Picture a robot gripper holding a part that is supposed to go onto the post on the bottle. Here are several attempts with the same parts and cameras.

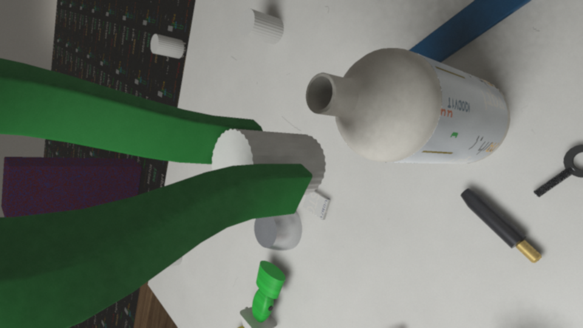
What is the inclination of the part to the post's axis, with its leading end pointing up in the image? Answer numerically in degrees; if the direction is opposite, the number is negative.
0
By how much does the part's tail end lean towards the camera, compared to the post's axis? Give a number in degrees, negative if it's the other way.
1
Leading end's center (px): (302, 164)
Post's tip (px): (319, 93)

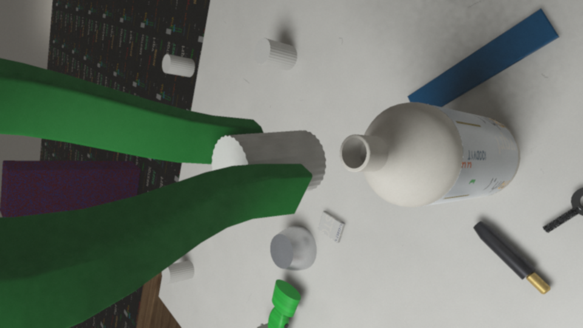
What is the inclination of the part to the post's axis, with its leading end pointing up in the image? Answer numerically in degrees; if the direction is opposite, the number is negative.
6
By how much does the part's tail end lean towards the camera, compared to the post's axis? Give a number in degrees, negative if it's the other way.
-3
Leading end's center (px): (304, 160)
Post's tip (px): (353, 153)

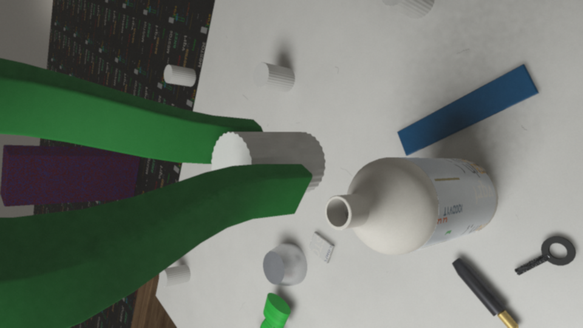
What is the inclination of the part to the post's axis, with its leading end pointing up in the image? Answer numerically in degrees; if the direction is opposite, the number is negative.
3
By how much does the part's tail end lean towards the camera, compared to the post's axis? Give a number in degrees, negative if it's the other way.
-1
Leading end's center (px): (302, 162)
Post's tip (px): (337, 212)

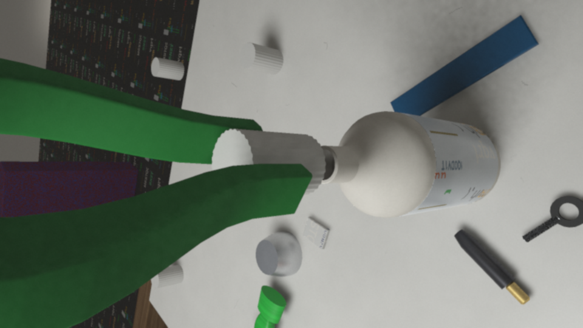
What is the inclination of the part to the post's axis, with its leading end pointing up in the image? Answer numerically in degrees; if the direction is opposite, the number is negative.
0
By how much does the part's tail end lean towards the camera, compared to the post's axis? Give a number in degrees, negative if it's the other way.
0
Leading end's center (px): (302, 164)
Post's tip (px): (322, 164)

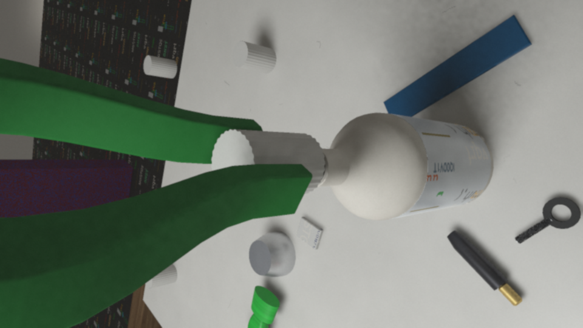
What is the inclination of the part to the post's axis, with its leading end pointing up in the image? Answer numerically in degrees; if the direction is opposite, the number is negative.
1
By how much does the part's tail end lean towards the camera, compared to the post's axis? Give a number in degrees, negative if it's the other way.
1
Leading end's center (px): (301, 163)
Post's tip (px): (313, 167)

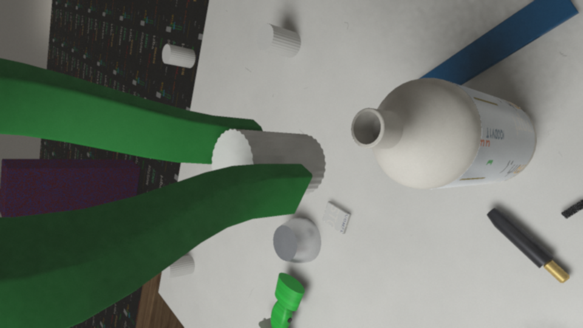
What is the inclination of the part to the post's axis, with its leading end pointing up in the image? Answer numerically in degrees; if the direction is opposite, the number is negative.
0
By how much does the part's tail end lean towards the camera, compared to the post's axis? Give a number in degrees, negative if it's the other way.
0
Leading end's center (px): (302, 164)
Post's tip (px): (366, 127)

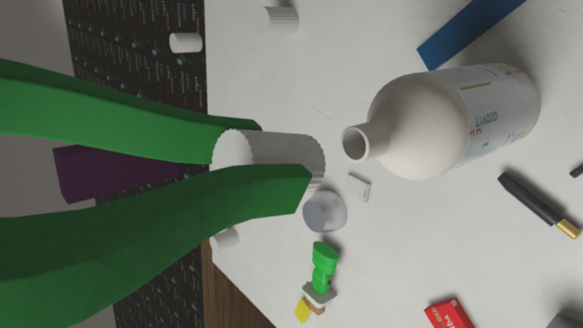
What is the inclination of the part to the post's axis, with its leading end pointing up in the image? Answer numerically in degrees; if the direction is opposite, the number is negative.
-11
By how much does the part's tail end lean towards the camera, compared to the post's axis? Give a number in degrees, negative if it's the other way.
8
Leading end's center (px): (302, 164)
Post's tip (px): (353, 144)

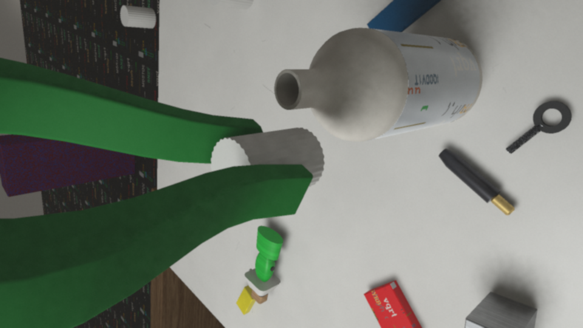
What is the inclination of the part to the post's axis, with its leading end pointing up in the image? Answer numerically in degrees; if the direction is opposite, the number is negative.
0
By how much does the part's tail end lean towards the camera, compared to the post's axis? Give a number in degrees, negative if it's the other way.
0
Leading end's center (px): (301, 157)
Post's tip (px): (287, 89)
